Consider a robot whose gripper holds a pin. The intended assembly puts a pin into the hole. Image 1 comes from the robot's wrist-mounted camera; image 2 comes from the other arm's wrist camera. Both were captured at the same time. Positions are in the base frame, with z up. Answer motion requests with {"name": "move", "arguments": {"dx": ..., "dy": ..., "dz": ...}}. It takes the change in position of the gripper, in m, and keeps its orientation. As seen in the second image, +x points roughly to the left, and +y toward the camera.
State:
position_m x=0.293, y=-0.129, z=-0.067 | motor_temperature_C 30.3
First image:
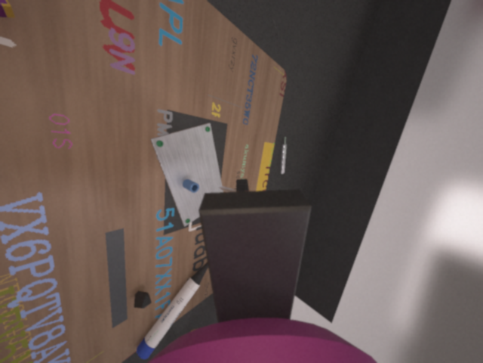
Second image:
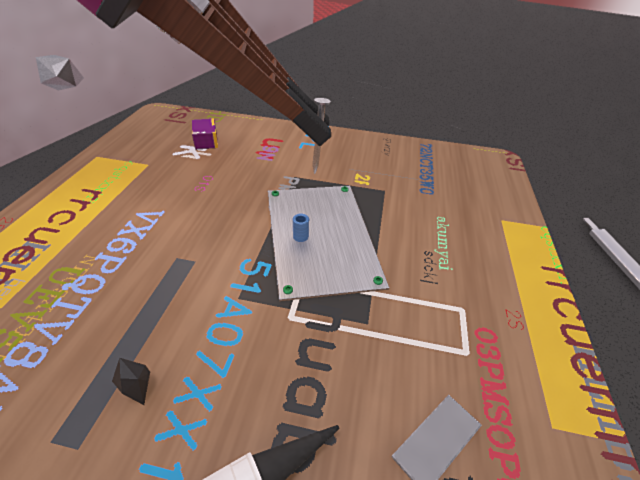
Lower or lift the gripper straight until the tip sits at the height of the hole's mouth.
{"name": "move", "arguments": {"dx": 0.000, "dy": 0.000, "dz": -0.028}}
